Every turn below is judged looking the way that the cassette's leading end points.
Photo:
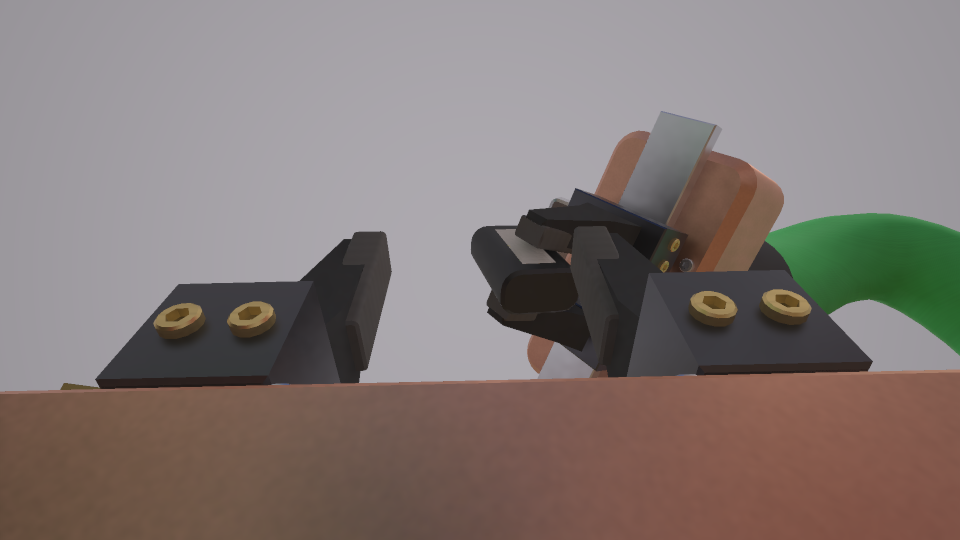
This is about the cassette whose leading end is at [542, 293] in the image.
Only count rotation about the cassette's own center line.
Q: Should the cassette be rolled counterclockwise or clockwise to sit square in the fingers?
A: counterclockwise
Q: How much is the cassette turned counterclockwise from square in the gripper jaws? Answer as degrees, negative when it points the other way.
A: -18
